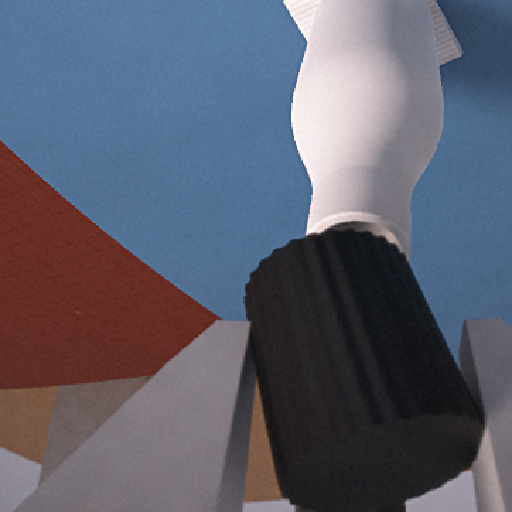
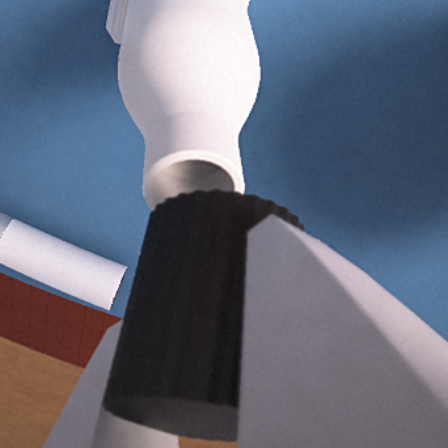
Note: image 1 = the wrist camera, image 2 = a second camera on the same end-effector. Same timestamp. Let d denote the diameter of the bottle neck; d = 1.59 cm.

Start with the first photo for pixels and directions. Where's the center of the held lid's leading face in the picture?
(328, 290)
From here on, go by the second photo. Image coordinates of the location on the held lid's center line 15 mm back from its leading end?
(212, 329)
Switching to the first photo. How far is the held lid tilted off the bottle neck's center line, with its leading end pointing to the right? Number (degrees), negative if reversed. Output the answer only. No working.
-17
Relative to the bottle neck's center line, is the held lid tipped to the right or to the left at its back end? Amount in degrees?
17 degrees right
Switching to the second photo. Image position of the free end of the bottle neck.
(193, 191)
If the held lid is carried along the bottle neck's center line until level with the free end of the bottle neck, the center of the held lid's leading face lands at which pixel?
(221, 187)
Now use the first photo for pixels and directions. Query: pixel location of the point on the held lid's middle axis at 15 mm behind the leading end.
(356, 378)
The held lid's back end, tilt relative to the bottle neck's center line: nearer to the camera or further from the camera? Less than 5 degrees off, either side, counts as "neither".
neither
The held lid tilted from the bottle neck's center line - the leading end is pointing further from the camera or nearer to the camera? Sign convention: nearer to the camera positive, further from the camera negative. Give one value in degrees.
-2
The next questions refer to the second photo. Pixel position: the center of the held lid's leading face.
(226, 234)
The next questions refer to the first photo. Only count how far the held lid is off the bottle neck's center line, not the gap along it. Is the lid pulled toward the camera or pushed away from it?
pulled
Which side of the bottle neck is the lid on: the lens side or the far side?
the lens side
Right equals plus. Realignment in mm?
3.5 mm
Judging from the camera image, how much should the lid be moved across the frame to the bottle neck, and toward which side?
3.5 mm toward the right
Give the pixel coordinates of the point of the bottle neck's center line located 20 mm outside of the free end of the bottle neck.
(348, 361)
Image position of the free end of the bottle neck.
(357, 252)
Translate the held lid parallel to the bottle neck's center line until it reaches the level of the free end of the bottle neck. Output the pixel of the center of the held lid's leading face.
(334, 237)
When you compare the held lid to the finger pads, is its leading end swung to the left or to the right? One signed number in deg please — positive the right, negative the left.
-14
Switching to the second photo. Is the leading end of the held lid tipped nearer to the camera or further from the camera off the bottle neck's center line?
Nearer
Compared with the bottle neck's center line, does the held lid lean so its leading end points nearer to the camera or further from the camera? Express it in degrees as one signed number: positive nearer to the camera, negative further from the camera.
13
